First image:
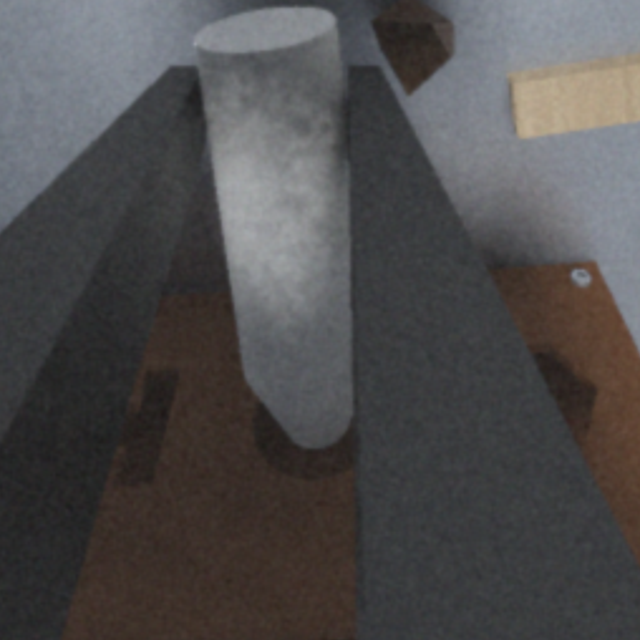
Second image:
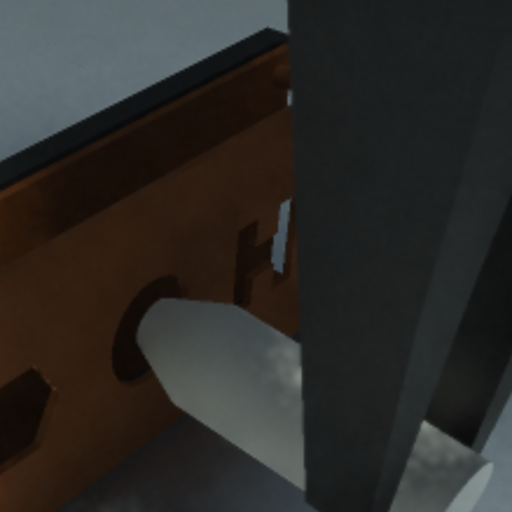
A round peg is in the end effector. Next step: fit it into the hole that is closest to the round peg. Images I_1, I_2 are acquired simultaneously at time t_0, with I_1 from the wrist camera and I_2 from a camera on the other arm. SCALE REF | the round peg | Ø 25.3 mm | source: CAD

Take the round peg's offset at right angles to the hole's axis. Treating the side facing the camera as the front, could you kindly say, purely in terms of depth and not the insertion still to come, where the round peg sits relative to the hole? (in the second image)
In front of it
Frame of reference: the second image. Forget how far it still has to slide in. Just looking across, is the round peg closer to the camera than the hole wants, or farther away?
closer
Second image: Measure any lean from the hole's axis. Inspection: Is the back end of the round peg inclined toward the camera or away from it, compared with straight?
The back end is inclined 5.4° away from the camera.
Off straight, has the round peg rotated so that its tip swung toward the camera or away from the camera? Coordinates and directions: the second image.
Toward the camera
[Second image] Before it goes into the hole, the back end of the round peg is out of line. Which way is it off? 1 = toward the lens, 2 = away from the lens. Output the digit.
2
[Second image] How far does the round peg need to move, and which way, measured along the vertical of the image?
2.1 mm toward the bottom
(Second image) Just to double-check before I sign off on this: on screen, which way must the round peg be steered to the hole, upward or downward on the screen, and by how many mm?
Downward, 2.1 mm
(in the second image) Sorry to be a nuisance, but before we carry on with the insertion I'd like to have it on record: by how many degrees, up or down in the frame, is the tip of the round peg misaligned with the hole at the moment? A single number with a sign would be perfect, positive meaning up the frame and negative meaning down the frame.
+4.5°
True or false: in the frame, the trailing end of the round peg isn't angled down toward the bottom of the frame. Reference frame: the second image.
False
